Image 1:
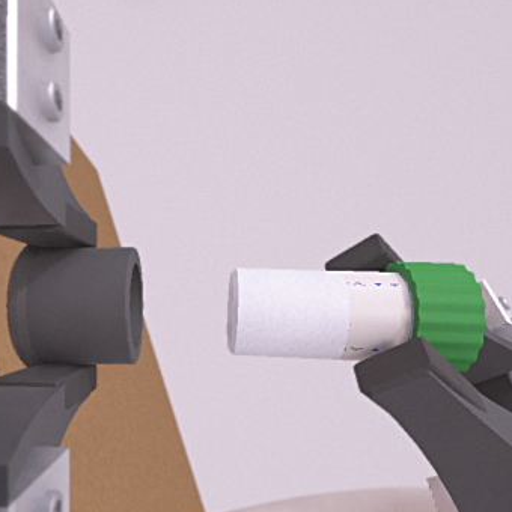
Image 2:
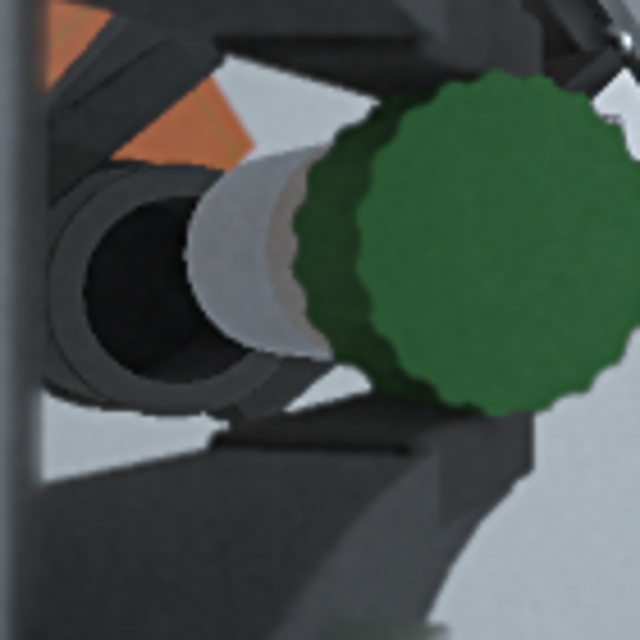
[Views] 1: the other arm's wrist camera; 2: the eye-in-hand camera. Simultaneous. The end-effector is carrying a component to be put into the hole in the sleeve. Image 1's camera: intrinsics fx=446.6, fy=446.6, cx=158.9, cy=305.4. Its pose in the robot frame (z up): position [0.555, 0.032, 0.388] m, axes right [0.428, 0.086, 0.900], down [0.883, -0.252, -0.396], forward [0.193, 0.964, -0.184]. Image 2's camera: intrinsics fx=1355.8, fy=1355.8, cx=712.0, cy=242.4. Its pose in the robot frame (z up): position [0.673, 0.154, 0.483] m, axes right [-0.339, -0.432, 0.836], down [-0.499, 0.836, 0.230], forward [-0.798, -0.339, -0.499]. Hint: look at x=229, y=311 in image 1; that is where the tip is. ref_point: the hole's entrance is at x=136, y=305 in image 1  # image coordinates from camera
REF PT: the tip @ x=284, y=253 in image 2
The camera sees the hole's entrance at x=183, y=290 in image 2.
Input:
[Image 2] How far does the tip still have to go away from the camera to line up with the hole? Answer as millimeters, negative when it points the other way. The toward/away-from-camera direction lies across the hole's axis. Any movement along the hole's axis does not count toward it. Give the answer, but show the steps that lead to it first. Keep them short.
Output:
Image 2: tip at x=284, y=253, hole at x=183, y=290
Image 1: tip at x=229, y=311, hole at x=136, y=305
Let g be the gap along the axis, d the offset away from image 2's camera, and s the offset downward in image 2
s ≈ -4.4 mm
In image 2 it looks 8.7 mm out along the axis: 0.3 g + 0.95 d + 0.04 s = 8.7
In image 1 it looks 20.7 mm out along the axis: 0.99 g - 0.1 d + 0.1 s = 20.7
Solving: g = 21.6 mm, d = 2.5 mm
Answer: -2.5
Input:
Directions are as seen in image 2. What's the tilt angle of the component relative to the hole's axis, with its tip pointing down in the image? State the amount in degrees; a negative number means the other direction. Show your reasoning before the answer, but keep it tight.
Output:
Tip at x=284, y=253
30 mm back along its center line: x=418, y=247
If it were straight, that would be at x=427, y=257
The difference has a component of 9.2 px up in the image
At about 12.61 px/mm, that's 9.2 / 12.61 = 0.7 mm
Its back end leans asin(0.7 / 30) = 1° that way, so its tip points down in the image
Answer: 1
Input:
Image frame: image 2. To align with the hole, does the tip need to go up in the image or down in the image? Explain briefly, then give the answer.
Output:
Tip at x=284, y=253, hole at x=183, y=290
Gap along the axis ≈ 21.6 mm
Pushed straight in, it lands at x=210, y=251
Its miss has a component of 40.6 px up in the image
Scale that way ≈ 9.23 px/mm
Offset = 40.6 / 9.23 = 4.4 mm
Answer: Down
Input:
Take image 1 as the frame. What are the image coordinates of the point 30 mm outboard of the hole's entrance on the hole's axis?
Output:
x=265, y=306
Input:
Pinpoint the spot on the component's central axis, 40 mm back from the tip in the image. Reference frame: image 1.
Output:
x=418, y=318
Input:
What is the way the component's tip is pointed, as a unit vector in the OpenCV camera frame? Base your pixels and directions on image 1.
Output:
[-1.00, -0.04, 0.09]
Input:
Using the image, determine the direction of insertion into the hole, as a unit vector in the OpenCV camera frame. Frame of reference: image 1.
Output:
[-1.00, 0.00, 0.09]
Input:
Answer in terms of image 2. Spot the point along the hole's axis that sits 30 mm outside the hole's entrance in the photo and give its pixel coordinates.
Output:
x=288, y=300
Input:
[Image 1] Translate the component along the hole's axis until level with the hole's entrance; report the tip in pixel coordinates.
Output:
x=133, y=311
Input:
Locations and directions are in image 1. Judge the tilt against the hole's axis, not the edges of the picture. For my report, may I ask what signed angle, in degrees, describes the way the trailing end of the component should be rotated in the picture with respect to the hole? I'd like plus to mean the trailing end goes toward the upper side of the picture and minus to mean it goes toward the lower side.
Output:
+2°
